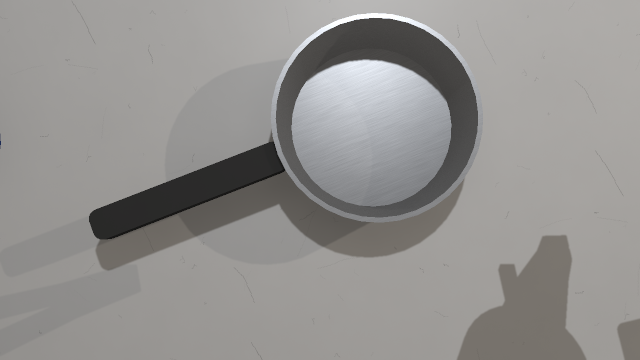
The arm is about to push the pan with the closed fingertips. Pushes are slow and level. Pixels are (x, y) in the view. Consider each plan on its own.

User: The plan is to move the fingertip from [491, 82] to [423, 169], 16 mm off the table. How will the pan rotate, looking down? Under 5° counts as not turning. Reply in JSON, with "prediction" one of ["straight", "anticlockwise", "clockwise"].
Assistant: {"prediction": "clockwise"}

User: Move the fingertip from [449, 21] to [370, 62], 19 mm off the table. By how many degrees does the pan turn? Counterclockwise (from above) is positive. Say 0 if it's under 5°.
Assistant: 20

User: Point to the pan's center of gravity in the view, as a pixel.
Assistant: [359, 128]

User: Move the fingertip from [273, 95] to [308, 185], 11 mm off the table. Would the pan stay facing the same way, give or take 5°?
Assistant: No.

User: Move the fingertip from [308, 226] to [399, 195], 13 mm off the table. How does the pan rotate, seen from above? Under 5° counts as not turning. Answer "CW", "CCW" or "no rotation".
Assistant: CCW

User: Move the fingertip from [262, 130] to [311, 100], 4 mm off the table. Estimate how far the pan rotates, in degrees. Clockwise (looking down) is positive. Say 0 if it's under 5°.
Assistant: 15
